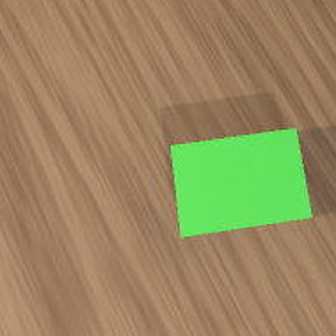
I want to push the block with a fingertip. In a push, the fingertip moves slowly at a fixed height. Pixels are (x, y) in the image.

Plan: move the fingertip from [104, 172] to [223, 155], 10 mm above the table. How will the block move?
It slides, and turns clockwise by about 25° (seen from above).
